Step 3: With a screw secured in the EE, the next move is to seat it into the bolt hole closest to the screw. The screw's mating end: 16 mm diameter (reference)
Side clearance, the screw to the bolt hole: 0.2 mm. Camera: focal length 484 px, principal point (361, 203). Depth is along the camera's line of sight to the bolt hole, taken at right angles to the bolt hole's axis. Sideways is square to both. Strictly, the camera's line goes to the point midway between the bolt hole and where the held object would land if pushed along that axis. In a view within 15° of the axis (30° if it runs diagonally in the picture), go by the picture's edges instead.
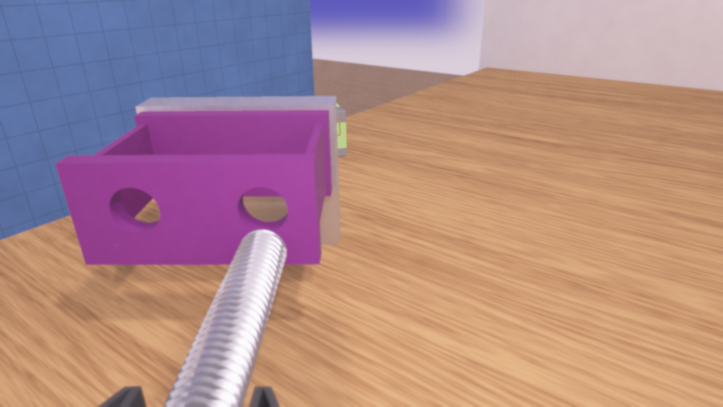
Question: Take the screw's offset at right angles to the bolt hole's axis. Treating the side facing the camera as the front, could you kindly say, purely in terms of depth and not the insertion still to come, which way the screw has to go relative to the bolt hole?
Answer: Toward the front

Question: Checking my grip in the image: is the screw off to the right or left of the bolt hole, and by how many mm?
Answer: Right, 5 mm

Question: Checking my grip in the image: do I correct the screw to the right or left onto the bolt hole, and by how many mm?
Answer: Left, 5 mm

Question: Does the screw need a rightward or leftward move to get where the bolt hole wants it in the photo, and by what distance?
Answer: Leftward, 5 mm
